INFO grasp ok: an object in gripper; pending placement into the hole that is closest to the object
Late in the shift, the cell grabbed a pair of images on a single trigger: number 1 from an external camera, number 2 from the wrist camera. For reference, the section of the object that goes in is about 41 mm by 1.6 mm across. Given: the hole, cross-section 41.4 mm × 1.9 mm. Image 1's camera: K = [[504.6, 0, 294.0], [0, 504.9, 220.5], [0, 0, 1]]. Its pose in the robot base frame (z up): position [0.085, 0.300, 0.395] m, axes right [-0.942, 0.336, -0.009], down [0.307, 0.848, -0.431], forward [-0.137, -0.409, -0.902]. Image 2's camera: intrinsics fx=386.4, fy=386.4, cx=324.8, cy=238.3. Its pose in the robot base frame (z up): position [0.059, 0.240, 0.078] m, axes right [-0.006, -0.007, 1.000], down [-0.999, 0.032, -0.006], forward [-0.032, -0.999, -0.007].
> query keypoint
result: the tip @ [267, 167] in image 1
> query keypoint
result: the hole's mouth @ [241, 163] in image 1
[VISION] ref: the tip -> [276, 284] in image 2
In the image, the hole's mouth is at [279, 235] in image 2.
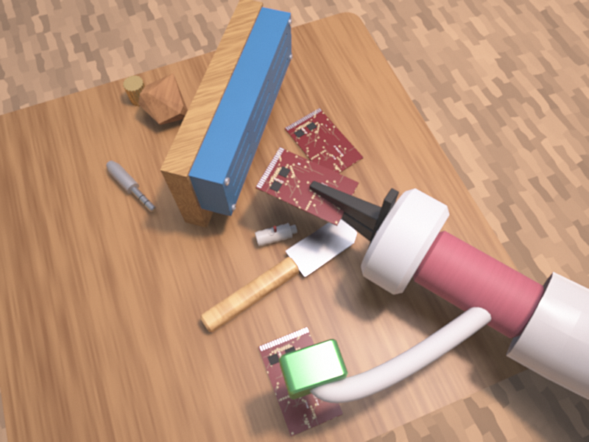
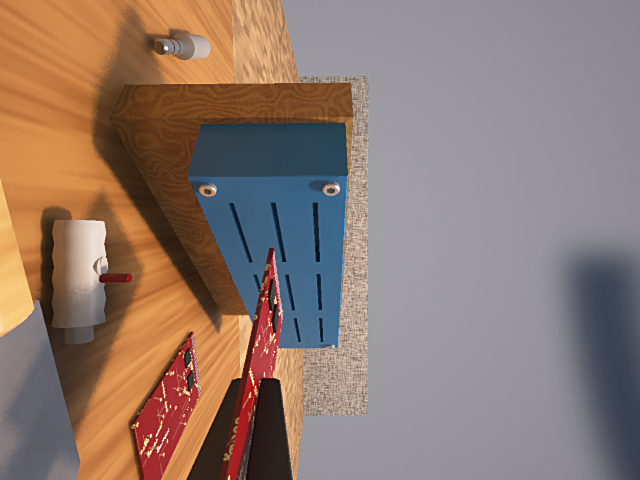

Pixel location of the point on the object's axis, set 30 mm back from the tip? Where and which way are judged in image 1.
[302, 183]

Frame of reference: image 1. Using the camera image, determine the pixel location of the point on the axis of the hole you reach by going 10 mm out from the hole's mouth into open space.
[253, 166]

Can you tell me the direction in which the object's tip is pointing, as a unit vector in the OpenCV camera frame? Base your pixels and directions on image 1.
[-0.90, -0.42, 0.15]

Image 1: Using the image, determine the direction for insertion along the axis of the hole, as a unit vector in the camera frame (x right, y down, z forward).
[-0.96, -0.25, 0.13]

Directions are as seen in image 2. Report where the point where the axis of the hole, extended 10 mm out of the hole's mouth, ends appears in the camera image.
[277, 257]

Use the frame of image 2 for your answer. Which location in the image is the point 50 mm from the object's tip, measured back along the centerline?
[251, 426]

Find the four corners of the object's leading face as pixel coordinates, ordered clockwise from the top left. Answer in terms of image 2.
[269, 247], [274, 247], [283, 315], [279, 315]

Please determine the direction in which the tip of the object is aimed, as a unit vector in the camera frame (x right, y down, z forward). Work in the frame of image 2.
[0.06, -0.72, 0.69]

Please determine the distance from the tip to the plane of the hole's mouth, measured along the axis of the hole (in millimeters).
20.6 mm

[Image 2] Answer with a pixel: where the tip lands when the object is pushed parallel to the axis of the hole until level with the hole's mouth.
[280, 238]

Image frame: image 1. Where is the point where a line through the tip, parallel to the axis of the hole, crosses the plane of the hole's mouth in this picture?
[242, 161]

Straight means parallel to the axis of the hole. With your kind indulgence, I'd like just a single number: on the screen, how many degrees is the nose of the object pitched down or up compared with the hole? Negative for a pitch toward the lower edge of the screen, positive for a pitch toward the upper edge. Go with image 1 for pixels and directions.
+10°

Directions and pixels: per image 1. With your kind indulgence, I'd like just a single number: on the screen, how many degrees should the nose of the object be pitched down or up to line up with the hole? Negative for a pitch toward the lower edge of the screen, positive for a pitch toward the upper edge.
-10°

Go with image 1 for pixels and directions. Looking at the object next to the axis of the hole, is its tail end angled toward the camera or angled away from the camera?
Toward

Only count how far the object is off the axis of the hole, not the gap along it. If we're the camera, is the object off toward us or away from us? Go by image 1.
away from us

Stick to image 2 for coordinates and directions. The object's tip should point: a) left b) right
a
